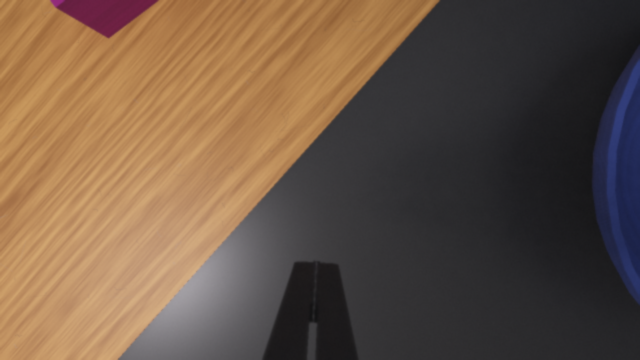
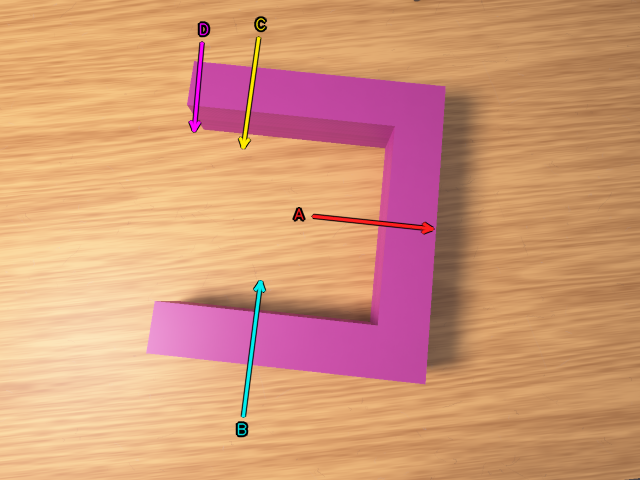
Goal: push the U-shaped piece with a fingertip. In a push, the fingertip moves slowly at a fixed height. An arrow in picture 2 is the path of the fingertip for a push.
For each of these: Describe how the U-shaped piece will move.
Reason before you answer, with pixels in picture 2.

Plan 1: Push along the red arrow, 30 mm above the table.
Center of mass: [331, 222]
Path: [313, 216] to [431, 228]
The line of the push goes through the center of mass.
That leaves almost no lever to turn it.
Answer: It slides along with almost no turn.
